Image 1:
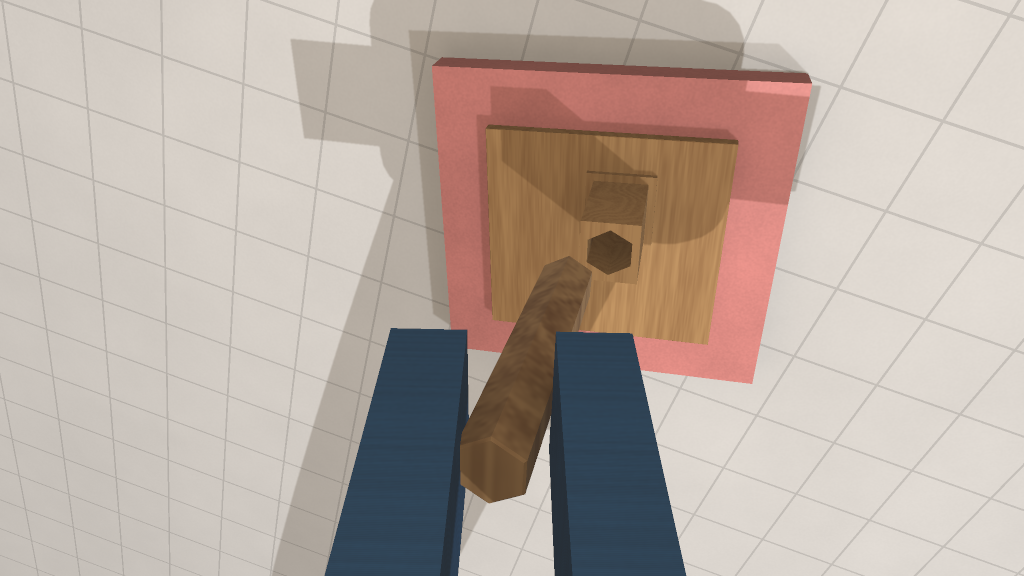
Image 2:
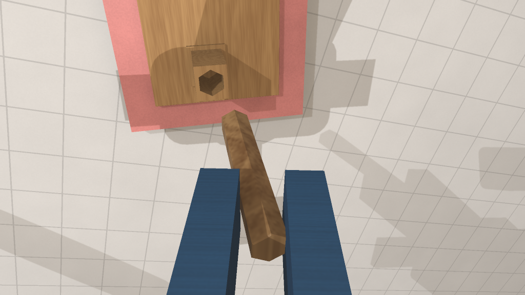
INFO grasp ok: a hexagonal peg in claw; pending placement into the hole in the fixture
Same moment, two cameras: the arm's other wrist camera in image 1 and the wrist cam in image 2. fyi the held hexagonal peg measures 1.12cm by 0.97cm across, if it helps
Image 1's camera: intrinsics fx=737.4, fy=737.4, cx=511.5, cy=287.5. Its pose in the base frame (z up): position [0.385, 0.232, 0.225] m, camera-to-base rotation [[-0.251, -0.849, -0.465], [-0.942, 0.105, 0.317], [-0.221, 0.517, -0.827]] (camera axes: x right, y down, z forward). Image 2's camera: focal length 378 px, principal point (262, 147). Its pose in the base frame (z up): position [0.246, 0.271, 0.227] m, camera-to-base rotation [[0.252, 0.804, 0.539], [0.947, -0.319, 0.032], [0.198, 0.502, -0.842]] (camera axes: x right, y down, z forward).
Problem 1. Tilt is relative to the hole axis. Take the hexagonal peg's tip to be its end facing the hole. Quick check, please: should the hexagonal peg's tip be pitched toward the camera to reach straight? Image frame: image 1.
Yes
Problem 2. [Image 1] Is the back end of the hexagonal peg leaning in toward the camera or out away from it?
toward
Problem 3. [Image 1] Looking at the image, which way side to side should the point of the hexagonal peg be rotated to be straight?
Left
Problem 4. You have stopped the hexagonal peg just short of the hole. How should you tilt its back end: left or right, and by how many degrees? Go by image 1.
Right, 1.9°
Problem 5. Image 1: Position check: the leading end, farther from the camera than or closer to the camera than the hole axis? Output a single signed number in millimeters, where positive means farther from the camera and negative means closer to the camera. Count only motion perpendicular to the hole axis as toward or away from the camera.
-5.5
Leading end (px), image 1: (567, 280)
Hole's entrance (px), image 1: (609, 253)
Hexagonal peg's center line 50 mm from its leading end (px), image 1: (509, 422)
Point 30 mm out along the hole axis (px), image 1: (592, 324)
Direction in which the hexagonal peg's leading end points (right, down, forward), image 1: [0.23, -0.42, 0.88]
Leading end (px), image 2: (234, 121)
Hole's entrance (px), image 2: (211, 83)
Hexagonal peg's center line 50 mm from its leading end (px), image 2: (261, 217)
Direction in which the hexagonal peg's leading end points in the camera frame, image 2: [-0.21, -0.59, 0.78]
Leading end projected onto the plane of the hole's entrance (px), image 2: (226, 96)
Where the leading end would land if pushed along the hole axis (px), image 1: (584, 225)
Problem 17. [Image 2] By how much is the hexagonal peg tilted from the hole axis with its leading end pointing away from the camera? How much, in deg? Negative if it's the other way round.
-6.3
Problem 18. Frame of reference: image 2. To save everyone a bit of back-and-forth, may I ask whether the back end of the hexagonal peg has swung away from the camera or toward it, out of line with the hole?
Away
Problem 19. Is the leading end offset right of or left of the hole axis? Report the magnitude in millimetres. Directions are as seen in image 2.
Right, 4.8 mm
